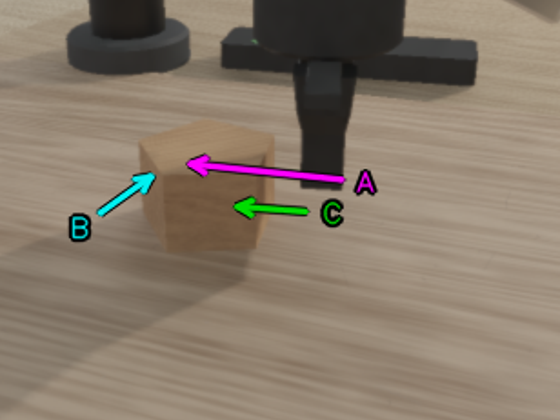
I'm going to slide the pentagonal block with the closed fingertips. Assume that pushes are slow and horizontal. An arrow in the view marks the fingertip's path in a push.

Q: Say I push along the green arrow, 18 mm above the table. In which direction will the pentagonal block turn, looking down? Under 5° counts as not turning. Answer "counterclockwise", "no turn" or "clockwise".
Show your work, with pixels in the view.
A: The push goes from (305, 211) to (237, 206).
In the view, it goes mostly left.
The center of mass is at (208, 183).
The push's line passes below the center of mass.
Pushing left, below the center of mass, turns it clockwise.
Answer: clockwise
